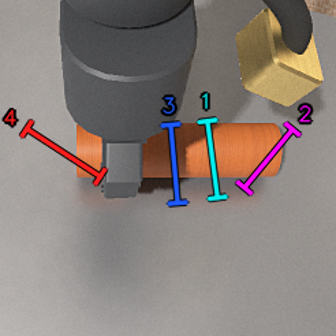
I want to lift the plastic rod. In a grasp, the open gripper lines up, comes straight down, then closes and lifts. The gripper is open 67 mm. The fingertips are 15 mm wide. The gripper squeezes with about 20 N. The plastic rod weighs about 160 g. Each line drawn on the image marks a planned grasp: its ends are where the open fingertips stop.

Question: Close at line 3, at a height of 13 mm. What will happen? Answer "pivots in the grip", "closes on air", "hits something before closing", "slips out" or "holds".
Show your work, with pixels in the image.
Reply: Open fingertips: (170, 124) and (177, 202)
Way in: clear.
The fingers overlap it by 27 mm from their tips.
Width at the pads: 39 mm
Once gripped, the pads press on it head-on.
Weight: about 160 g
Center of mass: (174, 150), 1 mm horizontally from the middle of where it's gripped
The pads can hold that.
Answer: holds
